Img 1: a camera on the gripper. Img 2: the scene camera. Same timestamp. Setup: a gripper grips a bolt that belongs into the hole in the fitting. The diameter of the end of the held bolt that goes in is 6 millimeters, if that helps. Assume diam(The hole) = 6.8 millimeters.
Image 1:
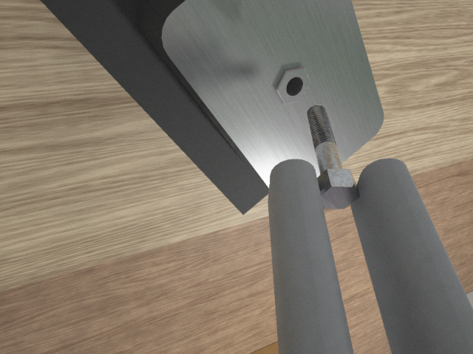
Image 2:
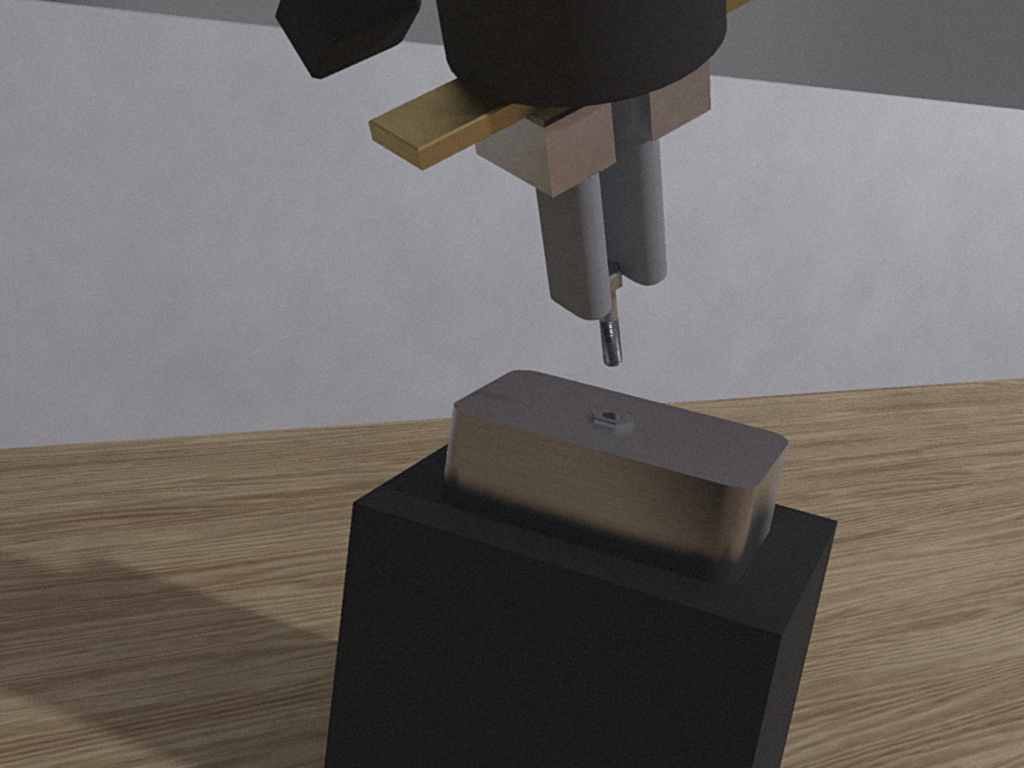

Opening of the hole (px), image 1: (294, 86)
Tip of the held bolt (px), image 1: (316, 111)
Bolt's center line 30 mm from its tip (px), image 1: (334, 183)
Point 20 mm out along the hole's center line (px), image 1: (331, 108)
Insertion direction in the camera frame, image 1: [-0.44, -0.52, 0.73]
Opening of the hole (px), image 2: (611, 416)
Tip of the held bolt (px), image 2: (612, 361)
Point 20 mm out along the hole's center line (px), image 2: (622, 354)
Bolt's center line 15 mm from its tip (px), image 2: (609, 322)
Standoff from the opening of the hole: 18.5 mm
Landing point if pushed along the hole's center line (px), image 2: (603, 418)
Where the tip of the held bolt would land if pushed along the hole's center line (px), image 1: (284, 90)

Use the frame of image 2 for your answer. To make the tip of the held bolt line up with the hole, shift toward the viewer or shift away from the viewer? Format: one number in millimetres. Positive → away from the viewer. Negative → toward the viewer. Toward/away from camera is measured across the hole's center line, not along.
3.5

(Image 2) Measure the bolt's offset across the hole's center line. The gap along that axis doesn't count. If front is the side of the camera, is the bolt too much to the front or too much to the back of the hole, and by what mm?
Too much to the front, 3.5 mm.

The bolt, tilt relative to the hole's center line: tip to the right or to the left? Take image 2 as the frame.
Right

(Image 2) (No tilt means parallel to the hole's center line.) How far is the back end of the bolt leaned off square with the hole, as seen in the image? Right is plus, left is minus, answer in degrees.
-11°

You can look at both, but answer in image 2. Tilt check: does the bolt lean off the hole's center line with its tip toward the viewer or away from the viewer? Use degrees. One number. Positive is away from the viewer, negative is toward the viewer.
26

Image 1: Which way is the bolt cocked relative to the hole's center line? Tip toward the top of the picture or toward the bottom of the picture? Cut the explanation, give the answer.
Up

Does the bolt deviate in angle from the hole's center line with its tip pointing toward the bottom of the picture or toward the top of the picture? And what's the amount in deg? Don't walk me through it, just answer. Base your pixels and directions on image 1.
Up, 23 degrees

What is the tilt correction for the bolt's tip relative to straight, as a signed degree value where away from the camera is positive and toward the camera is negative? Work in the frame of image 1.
-16°

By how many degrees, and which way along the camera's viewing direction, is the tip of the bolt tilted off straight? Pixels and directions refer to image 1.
16° away from the camera
